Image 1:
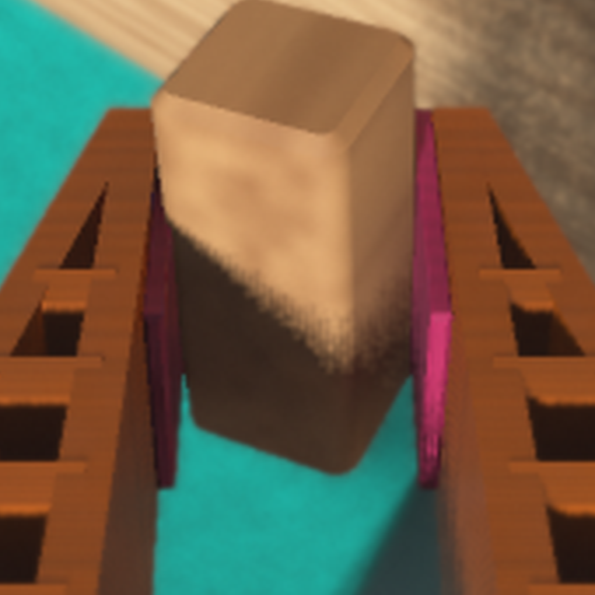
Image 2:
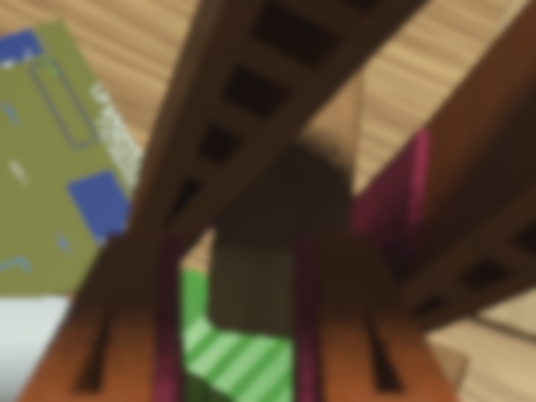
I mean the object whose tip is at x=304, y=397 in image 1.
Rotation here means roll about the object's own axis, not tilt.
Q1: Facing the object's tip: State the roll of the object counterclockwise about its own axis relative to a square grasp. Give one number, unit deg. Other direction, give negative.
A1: 26
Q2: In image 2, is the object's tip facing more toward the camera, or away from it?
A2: Toward
